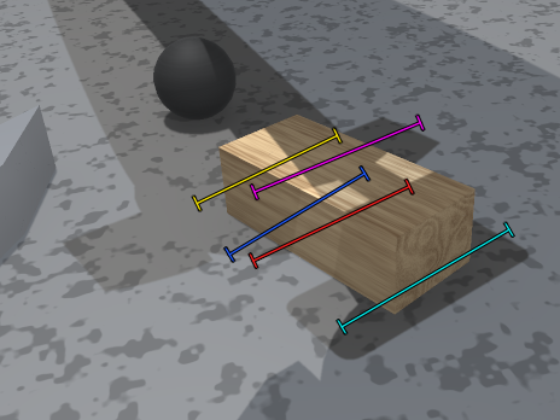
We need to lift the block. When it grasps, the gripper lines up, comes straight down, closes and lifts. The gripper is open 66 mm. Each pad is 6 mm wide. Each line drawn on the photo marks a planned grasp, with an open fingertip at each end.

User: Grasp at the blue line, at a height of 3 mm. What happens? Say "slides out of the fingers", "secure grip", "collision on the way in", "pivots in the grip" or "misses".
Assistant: secure grip
